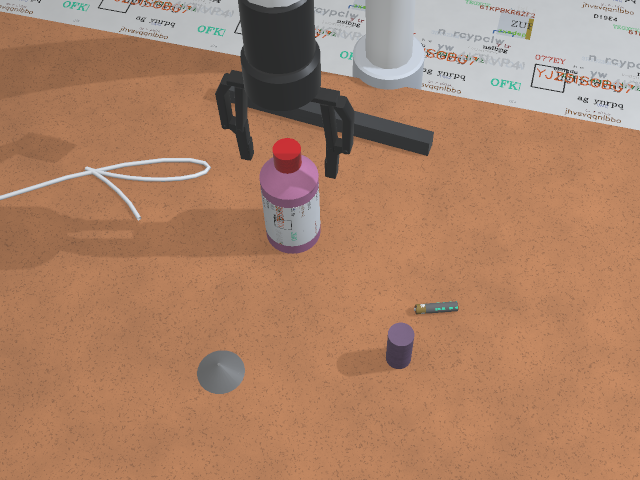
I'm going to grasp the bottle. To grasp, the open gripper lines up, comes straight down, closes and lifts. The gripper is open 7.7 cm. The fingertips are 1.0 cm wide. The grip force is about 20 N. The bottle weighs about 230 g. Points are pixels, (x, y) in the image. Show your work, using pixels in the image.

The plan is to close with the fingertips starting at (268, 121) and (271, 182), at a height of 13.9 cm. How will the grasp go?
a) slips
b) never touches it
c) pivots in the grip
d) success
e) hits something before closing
Way in: clear.
The fingers overlap it by 0.3 cm from their tips.
They meet a corner or a slope.
That's too steep for friction to hold.
Answer: a
